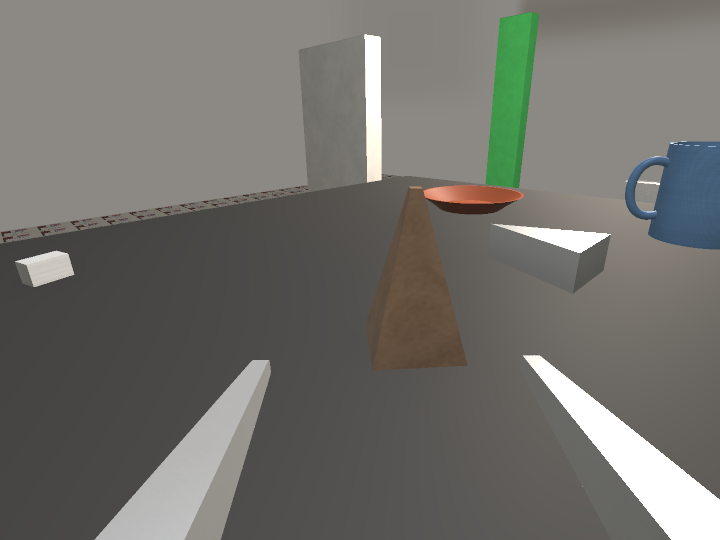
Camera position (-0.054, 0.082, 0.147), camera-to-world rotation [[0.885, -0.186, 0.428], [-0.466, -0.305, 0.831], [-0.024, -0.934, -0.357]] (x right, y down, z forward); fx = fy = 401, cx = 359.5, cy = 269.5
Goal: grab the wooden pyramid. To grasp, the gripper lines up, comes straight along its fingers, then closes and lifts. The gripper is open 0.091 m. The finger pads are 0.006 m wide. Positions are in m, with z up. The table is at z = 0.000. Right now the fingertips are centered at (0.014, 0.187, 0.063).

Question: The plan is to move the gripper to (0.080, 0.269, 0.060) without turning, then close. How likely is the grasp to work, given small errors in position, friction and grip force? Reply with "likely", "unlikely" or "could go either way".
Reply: could go either way

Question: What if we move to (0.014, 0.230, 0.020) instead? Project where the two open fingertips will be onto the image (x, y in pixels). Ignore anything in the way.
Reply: (254, 395) and (440, 392)
